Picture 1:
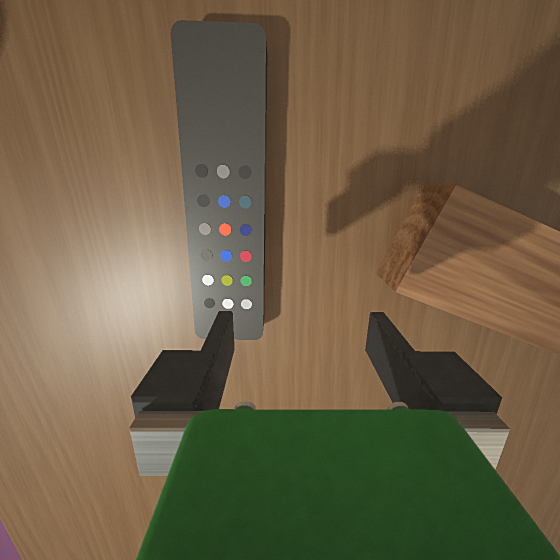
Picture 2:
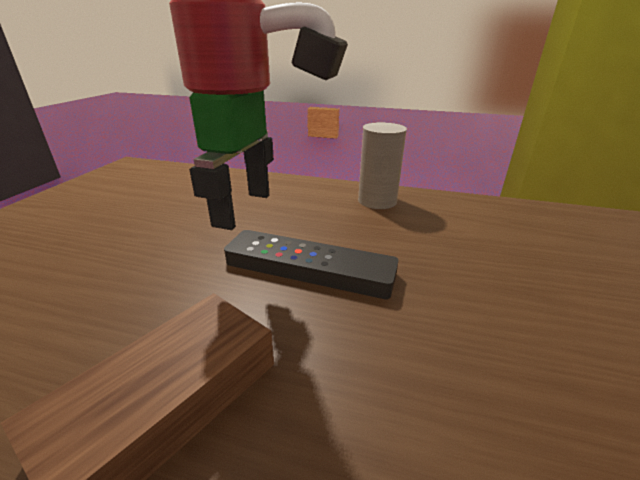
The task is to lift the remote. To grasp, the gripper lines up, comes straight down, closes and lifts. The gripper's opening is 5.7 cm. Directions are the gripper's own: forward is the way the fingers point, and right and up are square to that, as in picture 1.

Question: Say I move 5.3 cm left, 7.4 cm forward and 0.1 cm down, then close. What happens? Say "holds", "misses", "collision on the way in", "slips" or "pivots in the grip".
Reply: collision on the way in

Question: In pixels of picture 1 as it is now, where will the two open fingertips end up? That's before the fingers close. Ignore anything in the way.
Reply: (172, 276) and (256, 276)

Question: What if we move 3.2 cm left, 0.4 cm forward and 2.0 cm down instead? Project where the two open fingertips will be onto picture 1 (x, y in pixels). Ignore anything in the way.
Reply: (168, 362) and (291, 363)

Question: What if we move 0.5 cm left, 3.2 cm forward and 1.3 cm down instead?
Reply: (234, 321) and (336, 322)
